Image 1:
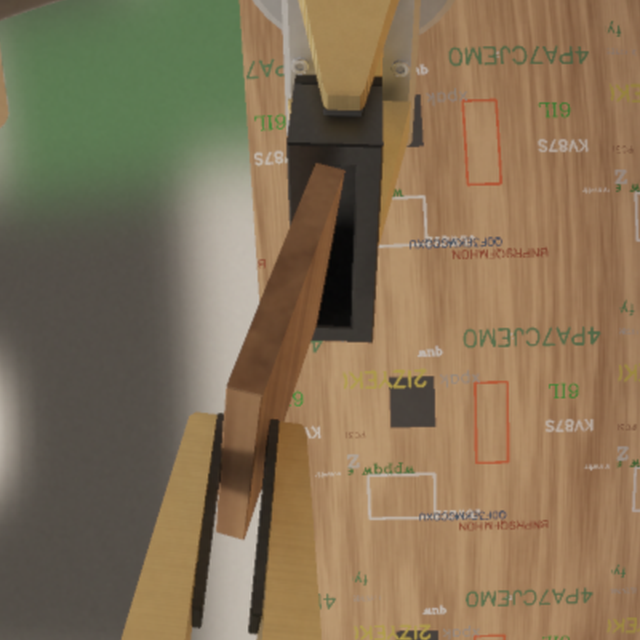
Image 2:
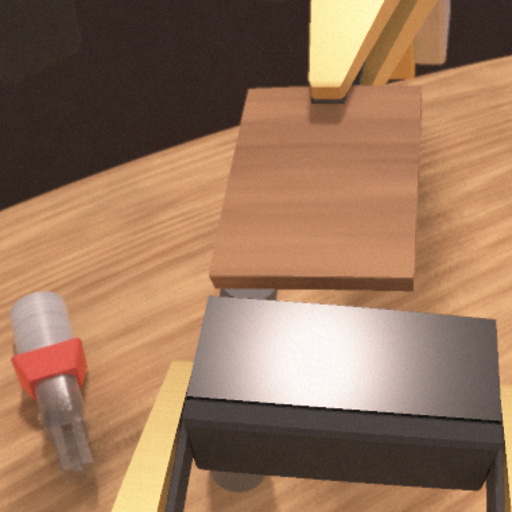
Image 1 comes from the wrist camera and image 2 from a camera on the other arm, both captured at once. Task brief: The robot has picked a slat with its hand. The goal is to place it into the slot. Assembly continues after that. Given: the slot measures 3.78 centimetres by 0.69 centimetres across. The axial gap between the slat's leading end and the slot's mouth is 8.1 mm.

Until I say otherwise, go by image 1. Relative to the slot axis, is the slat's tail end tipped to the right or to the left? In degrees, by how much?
10.5° left
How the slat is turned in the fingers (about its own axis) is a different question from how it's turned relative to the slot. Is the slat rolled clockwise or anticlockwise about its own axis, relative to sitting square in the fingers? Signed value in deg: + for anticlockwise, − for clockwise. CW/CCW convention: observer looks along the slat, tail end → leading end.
0.1
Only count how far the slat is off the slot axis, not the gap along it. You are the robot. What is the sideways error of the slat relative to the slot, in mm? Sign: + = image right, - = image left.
-3 mm
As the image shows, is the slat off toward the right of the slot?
No
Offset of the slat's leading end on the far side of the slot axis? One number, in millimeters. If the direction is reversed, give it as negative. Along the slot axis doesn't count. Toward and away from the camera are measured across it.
-7
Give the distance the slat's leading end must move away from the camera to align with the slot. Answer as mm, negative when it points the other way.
7
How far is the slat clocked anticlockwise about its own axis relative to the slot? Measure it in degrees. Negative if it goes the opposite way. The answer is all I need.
-7.8
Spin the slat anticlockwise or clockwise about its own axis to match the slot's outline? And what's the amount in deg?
7.8° anticlockwise
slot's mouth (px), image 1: [334, 253]
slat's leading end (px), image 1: [316, 250]
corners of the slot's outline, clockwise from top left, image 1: [313, 166], [355, 167], [351, 327], [315, 326]
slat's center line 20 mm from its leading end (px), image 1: [285, 334]
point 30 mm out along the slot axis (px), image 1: [326, 380]
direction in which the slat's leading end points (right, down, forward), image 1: [0.26, -0.78, 0.58]
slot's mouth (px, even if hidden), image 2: [350, 334]
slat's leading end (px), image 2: [310, 283]
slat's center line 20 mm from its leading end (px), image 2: [321, 191]
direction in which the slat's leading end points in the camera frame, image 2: [-0.06, 0.93, -0.37]
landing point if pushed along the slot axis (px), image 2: [305, 320]
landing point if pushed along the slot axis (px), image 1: [318, 219]
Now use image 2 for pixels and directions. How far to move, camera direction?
2 mm away from the camera.
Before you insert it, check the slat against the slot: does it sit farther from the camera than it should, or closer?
Closer
